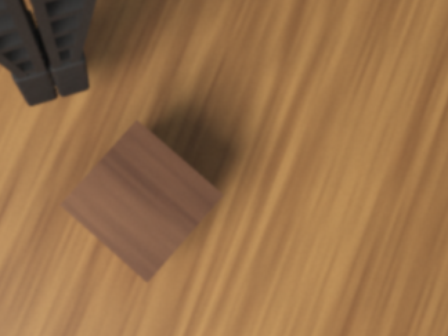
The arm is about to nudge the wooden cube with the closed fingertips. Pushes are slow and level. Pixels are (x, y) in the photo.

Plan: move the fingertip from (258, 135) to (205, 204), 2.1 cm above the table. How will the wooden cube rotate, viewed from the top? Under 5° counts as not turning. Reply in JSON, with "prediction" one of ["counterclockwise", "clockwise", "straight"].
{"prediction": "clockwise"}
